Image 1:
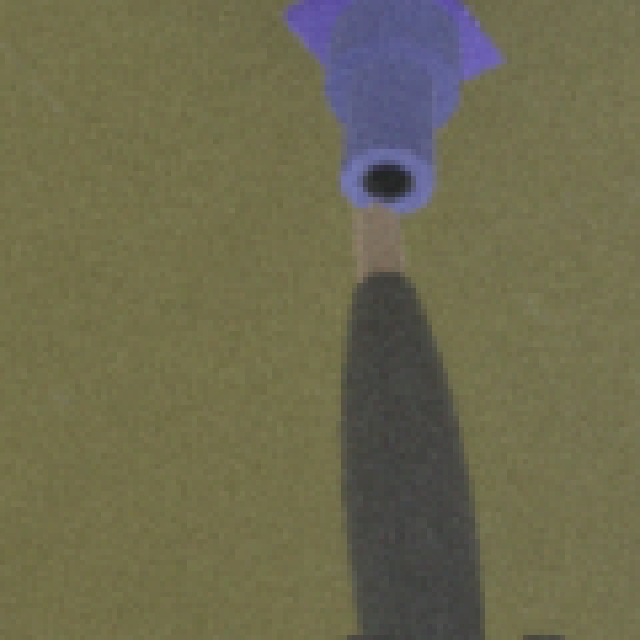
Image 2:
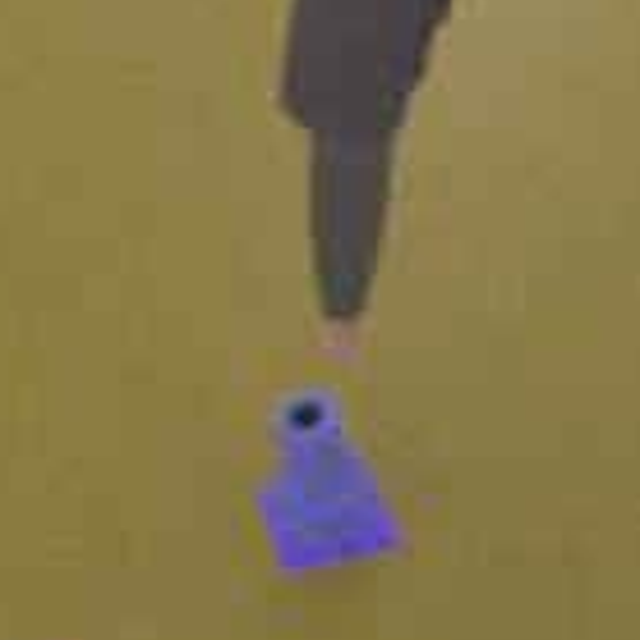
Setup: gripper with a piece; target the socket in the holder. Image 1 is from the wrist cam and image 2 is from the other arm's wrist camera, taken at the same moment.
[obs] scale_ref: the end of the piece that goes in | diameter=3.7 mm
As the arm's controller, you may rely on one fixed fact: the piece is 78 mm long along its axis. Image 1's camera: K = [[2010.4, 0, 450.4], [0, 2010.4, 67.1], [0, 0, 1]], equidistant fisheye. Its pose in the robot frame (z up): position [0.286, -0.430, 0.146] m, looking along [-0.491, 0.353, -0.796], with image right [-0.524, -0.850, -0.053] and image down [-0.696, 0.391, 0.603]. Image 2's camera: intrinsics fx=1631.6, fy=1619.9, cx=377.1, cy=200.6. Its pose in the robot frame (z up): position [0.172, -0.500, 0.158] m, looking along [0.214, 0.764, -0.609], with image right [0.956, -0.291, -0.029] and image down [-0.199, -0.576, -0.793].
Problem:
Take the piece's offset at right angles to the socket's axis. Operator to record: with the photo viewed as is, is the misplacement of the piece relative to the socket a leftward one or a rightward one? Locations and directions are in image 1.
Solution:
Leftward
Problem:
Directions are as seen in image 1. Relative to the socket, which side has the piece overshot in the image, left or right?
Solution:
Left
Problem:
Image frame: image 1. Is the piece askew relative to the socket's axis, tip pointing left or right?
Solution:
Left
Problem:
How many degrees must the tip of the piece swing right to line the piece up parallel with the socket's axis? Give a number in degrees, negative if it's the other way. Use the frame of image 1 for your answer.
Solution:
+5
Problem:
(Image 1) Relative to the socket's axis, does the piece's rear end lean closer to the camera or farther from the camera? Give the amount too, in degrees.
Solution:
Closer, 11°
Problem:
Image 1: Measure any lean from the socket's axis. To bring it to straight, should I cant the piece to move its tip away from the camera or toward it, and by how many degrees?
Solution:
Tip toward the camera, 11°
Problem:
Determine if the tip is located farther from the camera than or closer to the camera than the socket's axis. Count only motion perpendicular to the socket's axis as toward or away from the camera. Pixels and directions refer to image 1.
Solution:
Closer
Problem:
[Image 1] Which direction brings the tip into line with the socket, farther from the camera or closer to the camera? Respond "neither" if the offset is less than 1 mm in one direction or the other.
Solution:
Farther
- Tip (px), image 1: (375, 217)
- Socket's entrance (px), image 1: (387, 182)
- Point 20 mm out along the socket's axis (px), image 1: (378, 364)
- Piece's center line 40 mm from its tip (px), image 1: (416, 576)
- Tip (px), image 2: (338, 362)
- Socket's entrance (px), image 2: (306, 415)
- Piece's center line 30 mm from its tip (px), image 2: (349, 187)
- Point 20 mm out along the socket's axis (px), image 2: (283, 292)
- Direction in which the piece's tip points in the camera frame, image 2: [-0.05, 0.68, 0.74]
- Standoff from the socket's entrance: 9 mm
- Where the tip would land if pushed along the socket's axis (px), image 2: (347, 416)
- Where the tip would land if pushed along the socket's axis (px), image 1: (380, 138)
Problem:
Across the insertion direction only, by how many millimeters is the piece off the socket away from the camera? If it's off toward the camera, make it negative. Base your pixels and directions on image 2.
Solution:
-2 mm
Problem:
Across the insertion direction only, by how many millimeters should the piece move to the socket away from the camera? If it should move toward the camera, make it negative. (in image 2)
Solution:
+2 mm
